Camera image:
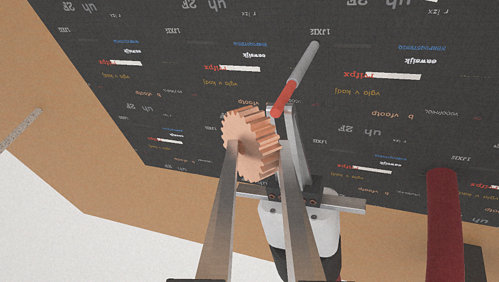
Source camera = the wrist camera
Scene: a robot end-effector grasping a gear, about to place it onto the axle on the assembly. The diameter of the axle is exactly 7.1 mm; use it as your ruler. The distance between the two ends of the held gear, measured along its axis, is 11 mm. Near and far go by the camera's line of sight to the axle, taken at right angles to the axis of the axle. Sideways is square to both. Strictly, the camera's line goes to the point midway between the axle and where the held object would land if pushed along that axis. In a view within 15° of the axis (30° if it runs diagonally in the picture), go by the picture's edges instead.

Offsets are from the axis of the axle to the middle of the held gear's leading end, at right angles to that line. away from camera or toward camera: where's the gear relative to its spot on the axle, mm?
toward camera, 5.3 mm
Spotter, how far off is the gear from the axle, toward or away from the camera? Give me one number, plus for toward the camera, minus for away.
+5.3 mm
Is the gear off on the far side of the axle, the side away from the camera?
No
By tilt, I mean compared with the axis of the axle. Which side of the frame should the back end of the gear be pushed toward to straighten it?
Right
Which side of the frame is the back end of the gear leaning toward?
Left
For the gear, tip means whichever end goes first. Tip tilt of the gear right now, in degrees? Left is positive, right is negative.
-32.6°
